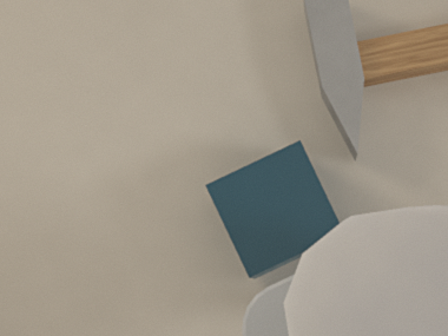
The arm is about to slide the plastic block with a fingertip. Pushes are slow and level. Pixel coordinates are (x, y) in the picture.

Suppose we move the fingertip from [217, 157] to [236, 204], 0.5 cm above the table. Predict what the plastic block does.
It slides, and turns counterclockwise by about 15° (seen from above).

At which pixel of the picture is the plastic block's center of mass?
[276, 212]
